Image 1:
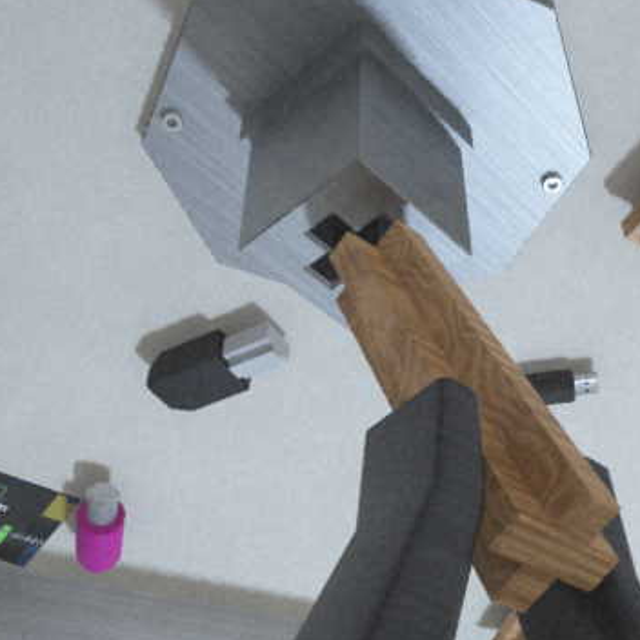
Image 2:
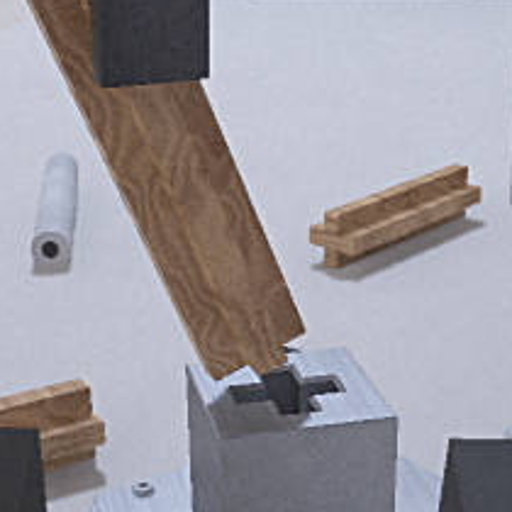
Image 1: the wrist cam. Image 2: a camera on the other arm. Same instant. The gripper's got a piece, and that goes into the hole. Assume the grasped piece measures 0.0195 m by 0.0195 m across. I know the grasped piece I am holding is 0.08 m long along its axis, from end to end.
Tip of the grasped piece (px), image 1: (376, 265)
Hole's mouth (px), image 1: (355, 253)
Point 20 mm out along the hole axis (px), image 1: (354, 326)
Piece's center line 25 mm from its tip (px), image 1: (418, 333)
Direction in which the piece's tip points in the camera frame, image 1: [-0.27, -0.52, 0.81]
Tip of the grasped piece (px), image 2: (256, 353)
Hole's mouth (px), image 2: (287, 388)
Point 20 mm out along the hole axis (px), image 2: (286, 289)
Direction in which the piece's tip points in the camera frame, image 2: [0.37, 0.78, 0.50]
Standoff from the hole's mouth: 8.2 mm
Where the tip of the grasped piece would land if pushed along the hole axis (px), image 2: (257, 393)
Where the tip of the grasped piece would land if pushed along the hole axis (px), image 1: (376, 237)

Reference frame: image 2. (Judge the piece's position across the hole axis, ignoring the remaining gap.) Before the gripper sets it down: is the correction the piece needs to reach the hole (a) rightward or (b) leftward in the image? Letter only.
a

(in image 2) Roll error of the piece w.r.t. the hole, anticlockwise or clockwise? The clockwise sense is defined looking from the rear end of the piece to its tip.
Anticlockwise

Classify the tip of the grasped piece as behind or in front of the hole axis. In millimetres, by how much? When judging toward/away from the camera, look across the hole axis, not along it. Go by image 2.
1.8 mm in front

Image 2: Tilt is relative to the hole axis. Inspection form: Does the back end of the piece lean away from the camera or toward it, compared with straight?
The back end leans 5° toward the camera.

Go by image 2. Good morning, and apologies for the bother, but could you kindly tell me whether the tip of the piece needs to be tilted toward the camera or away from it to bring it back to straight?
Toward

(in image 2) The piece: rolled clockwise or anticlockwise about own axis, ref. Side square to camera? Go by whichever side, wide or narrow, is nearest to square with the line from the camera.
Anticlockwise

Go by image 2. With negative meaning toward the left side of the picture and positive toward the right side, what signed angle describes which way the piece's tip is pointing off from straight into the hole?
+21°

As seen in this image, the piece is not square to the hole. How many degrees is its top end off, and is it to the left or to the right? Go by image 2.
21 degrees, to the left

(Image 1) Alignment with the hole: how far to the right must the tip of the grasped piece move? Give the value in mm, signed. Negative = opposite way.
-4.1

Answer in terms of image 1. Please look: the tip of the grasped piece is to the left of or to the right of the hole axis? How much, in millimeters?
4.1 mm right
